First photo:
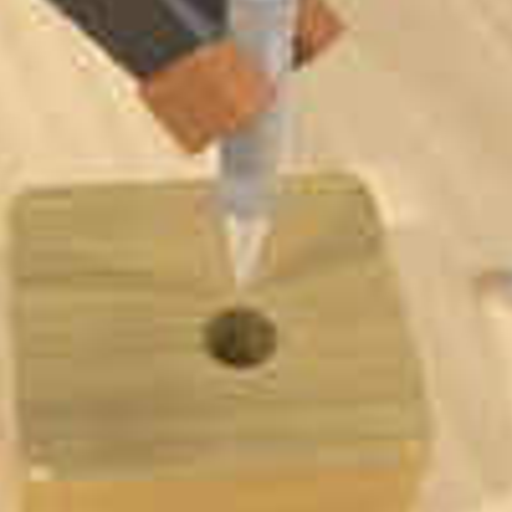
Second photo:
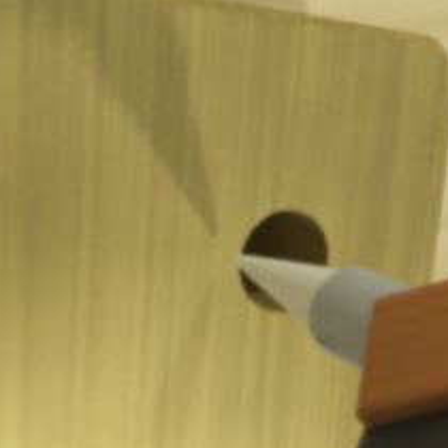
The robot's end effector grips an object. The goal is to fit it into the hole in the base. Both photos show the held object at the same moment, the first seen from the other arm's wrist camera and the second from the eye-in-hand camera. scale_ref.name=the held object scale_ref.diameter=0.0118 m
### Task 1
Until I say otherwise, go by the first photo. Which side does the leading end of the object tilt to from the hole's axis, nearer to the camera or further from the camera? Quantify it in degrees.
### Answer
Nearer, 0.3°
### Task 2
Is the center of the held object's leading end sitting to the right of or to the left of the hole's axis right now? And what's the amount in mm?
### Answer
Left, 1 mm
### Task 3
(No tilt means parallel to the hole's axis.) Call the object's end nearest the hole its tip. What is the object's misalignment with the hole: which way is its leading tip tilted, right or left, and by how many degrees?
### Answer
Right, 1.9 degrees
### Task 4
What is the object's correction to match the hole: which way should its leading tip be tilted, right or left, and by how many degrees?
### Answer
Left, 1.9 degrees
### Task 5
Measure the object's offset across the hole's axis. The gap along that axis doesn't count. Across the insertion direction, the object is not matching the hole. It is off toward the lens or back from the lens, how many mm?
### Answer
Back from the lens, 11 mm.
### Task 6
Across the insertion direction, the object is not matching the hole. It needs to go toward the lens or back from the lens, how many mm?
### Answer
Toward the lens, 11 mm.
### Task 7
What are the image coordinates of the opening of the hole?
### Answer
(240, 337)
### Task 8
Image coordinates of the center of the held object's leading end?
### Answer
(241, 286)
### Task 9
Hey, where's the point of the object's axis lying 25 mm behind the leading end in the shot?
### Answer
(247, 203)
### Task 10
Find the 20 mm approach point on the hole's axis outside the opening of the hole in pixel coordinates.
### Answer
(248, 274)
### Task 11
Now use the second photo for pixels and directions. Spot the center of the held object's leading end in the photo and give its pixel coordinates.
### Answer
(236, 258)
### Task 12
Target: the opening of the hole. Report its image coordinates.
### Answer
(285, 261)
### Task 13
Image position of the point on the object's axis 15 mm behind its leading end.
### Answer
(297, 287)
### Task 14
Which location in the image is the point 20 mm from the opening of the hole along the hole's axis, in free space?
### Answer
(369, 294)
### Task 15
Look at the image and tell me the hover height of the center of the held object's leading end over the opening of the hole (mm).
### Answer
3 mm
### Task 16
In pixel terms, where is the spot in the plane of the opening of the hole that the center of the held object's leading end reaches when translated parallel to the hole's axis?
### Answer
(223, 253)
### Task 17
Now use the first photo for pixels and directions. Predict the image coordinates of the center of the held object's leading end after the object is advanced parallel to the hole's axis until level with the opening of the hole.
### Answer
(240, 296)
